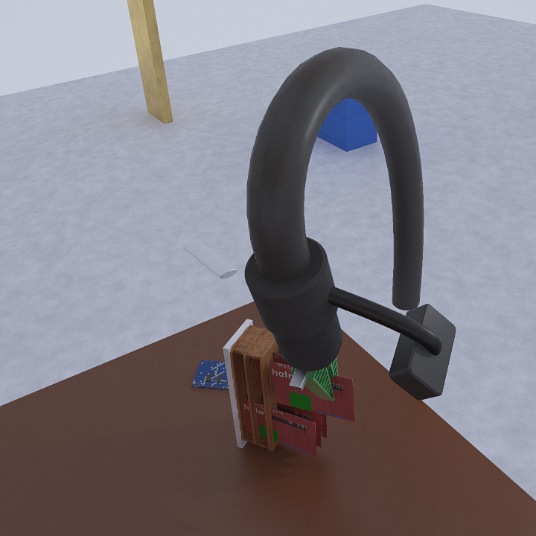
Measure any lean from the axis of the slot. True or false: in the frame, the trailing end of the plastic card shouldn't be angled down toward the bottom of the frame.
False
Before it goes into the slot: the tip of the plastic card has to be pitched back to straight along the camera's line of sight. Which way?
Toward the lens
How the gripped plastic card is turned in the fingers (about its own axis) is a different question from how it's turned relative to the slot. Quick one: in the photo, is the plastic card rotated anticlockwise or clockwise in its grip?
It's rotated clockwise in its grip.
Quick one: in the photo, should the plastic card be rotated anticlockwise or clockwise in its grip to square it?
It should be rotated anticlockwise in its grip.
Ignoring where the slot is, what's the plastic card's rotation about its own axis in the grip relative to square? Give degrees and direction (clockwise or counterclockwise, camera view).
19° clockwise
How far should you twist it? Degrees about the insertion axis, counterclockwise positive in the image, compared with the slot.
+3
